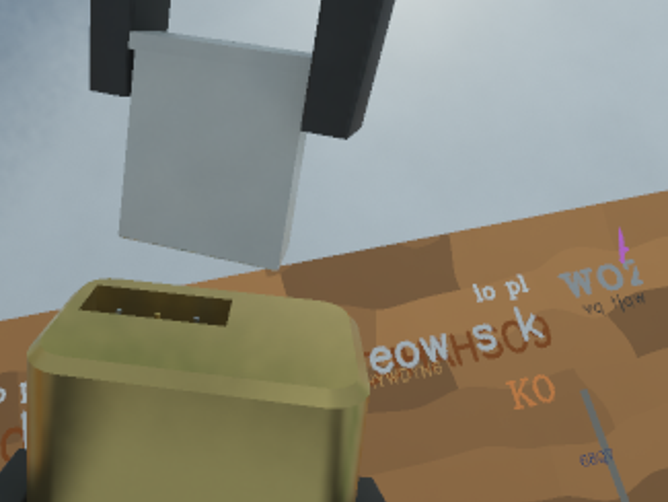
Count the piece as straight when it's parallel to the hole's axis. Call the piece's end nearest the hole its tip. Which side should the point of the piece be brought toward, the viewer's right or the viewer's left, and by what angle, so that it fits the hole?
The viewer's right, 3°

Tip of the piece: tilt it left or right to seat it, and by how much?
Right by 3°

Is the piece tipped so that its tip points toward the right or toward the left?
Its tip points toward the left.

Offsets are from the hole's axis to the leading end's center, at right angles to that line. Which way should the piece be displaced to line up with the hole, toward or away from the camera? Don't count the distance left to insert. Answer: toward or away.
away

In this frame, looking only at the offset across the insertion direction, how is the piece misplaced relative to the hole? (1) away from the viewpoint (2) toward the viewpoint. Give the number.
2

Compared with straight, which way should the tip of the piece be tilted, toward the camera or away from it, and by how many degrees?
Toward the camera, 2°

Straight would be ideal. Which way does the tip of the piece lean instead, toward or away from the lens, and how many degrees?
Away from the lens, 2°

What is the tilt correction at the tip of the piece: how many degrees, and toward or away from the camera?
2° toward the camera

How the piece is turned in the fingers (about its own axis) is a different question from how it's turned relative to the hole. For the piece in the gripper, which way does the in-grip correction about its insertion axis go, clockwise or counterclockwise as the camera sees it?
clockwise

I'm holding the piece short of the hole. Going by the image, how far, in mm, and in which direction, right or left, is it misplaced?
6 mm, right

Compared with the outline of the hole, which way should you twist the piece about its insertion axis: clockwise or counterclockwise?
Twist it counterclockwise.

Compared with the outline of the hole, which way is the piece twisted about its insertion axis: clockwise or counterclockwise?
It's twisted clockwise.

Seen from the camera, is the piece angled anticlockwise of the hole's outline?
No
